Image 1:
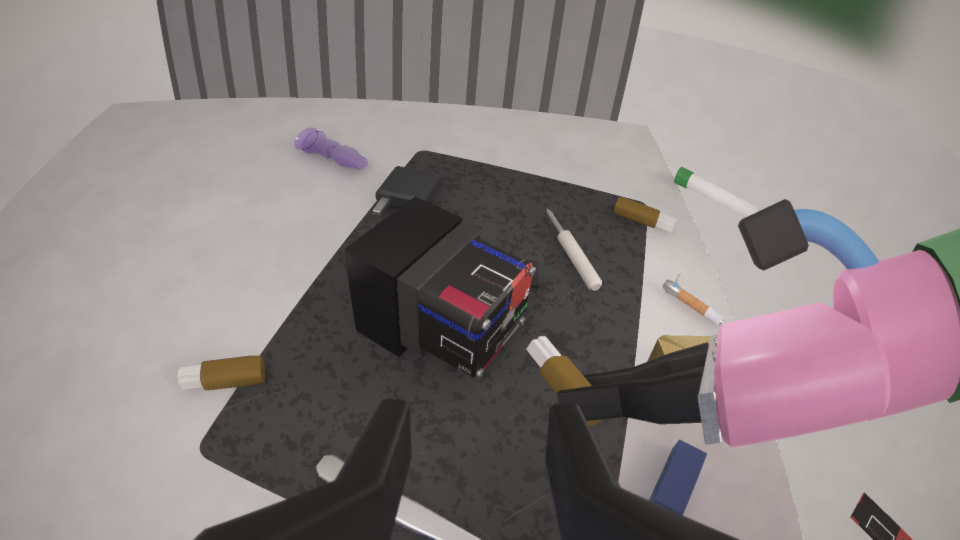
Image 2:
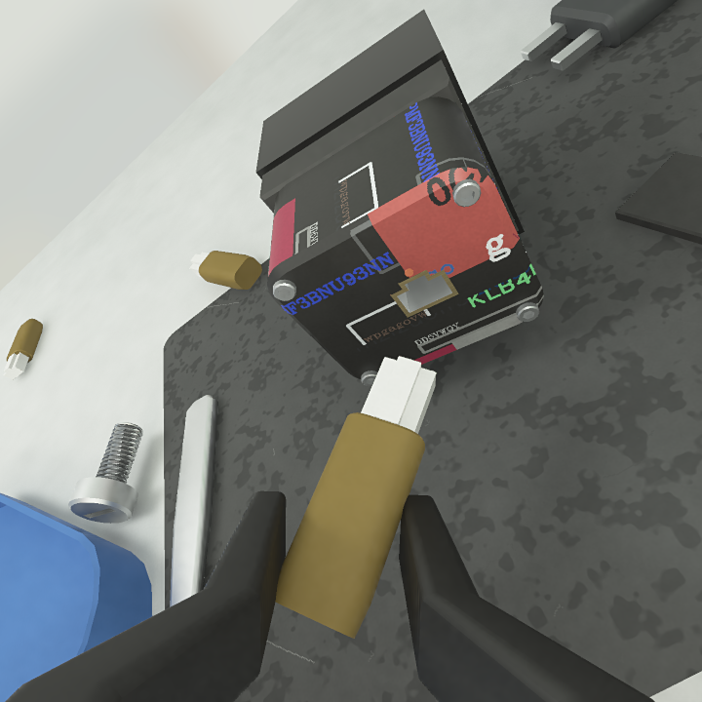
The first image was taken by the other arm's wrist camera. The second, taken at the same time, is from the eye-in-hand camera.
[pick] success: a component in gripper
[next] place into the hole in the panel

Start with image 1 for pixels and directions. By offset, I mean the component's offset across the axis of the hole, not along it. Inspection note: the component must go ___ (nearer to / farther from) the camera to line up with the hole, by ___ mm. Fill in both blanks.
Farther from, 4.4 mm
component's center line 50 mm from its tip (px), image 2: [318, 606]
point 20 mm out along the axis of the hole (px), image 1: [540, 335]
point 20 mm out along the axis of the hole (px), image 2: [437, 356]
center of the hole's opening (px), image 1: [508, 318]
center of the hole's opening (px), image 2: [424, 294]
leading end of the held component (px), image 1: [536, 344]
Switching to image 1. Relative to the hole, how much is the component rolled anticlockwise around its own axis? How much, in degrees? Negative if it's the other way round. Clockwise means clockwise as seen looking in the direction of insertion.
-28
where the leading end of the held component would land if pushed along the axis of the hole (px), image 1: [502, 325]
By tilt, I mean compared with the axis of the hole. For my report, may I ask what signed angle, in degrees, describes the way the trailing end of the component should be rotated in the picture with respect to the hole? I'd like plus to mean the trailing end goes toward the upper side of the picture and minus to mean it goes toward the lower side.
+20°
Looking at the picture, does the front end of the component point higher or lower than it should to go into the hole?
higher
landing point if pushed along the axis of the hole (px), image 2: [399, 305]
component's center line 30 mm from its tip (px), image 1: [570, 385]
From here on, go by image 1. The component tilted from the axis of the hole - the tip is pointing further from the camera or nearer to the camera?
further
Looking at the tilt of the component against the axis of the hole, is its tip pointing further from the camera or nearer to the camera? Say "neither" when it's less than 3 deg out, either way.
further
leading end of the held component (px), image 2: [410, 371]
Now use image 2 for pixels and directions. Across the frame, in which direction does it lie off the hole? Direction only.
left
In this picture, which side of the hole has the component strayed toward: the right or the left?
It has strayed toward the left.
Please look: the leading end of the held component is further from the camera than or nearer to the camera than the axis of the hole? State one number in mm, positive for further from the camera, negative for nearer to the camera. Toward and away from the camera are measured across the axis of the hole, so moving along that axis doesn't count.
+2.0
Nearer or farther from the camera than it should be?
farther
